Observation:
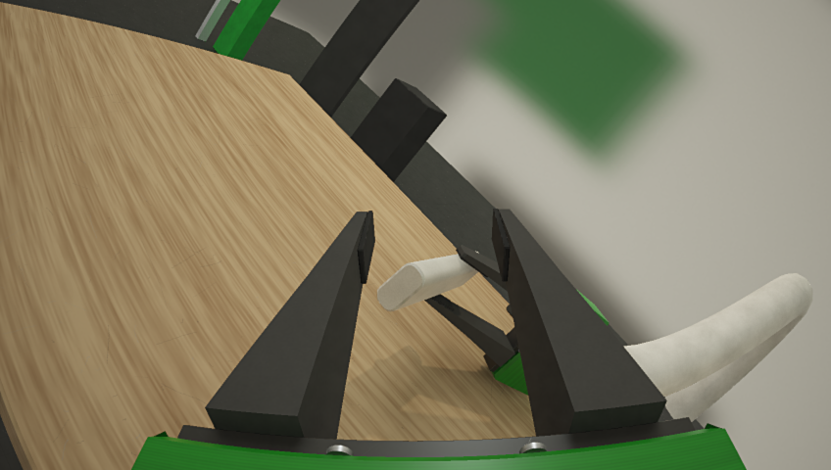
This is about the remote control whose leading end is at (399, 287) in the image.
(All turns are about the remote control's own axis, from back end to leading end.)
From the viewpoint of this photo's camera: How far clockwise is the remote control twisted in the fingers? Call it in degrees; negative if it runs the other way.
6

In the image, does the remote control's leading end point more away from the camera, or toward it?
toward

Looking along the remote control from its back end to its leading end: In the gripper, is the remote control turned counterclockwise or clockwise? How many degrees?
6 degrees counterclockwise
